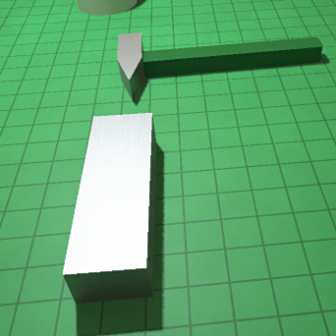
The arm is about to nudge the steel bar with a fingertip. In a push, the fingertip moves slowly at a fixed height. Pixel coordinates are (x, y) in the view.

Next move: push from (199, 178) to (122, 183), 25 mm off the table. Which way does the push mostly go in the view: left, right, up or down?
left

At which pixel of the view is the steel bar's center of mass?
(119, 194)

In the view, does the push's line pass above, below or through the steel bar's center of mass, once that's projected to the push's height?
Through it

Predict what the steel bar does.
It slides along with almost no turn.
